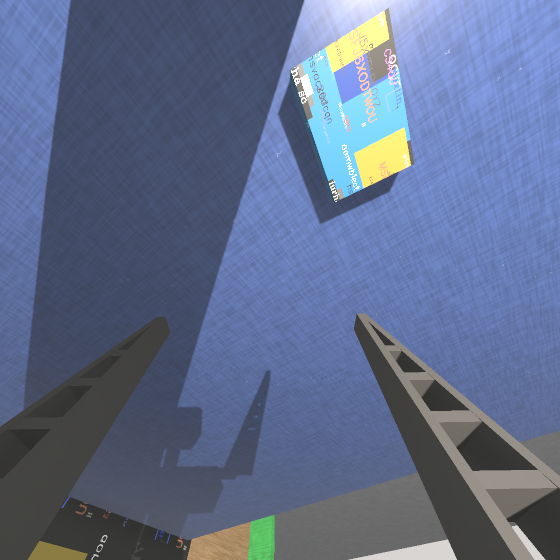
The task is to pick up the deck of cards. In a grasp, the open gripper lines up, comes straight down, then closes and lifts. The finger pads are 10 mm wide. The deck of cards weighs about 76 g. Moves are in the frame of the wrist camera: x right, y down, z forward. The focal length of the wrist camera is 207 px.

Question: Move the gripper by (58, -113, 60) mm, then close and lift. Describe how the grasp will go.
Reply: A finger hits the deck of cards on the way in.

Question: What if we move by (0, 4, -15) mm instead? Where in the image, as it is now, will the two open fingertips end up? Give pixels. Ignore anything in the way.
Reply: (149, 341) and (367, 337)

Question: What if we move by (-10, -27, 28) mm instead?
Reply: (175, 273) and (323, 271)

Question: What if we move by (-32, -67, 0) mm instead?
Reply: (105, 192) and (292, 188)

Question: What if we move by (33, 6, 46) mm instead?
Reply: (247, 319) and (377, 317)
